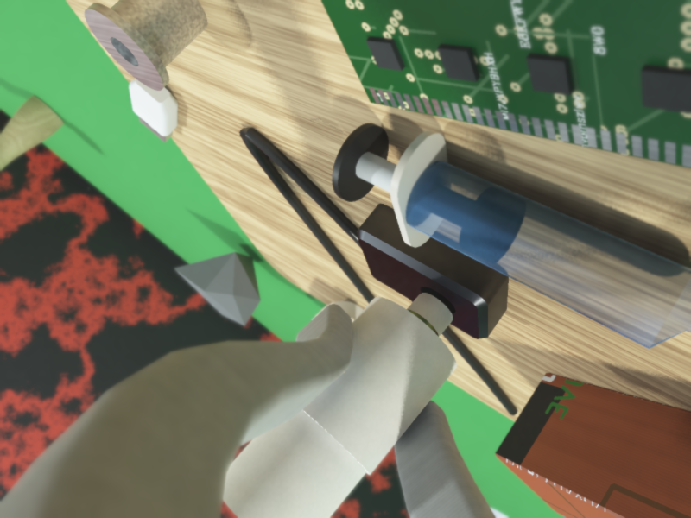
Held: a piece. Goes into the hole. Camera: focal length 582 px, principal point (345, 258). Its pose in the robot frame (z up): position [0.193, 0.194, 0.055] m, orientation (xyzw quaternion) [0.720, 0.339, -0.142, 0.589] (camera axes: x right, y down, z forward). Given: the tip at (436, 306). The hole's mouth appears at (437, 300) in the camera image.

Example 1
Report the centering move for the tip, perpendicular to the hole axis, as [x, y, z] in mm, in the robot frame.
[0.2, -2.4, 0.0]
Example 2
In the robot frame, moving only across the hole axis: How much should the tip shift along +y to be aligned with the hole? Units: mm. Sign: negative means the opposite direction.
-2.4
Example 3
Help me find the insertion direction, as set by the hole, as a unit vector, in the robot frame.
[0.00, 0.00, -1.00]
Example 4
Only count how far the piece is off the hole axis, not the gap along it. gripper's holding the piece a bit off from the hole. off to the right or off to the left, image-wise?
to the right
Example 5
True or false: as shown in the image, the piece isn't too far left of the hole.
True
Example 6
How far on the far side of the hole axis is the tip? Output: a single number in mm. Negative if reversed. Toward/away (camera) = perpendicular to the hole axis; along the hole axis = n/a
-2.3
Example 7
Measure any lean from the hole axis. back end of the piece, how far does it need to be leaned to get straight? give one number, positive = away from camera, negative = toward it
+1.5°
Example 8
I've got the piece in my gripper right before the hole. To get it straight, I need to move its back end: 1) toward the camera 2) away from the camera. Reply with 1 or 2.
2
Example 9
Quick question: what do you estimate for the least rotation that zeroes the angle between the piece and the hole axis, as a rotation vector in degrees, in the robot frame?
[0, 4, 0]
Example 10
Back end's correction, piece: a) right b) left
a
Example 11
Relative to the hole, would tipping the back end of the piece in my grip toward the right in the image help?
Yes
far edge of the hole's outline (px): (434, 305)
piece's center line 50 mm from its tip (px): (296, 470)
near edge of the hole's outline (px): (441, 294)
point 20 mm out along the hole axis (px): (390, 364)
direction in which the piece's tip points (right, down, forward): [0.66, -0.70, 0.28]
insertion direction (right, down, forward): [0.60, -0.75, 0.27]
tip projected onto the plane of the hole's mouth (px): (441, 299)
